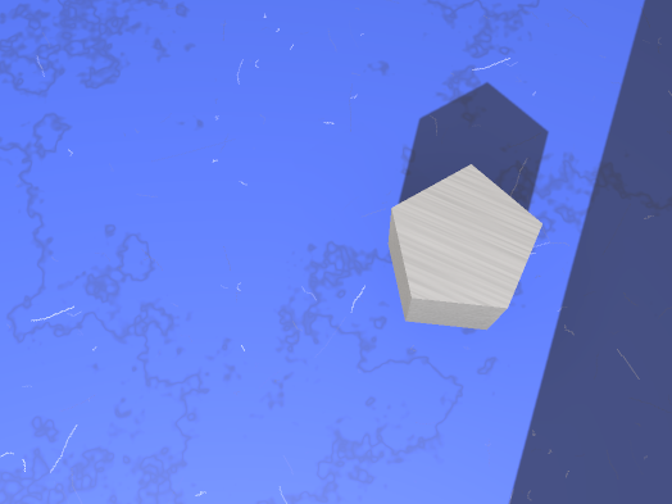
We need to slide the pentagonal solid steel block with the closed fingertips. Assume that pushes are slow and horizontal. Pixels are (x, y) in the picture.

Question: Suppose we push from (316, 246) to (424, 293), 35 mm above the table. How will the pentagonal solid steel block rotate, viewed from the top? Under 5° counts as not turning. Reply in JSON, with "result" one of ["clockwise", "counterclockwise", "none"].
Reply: {"result": "counterclockwise"}
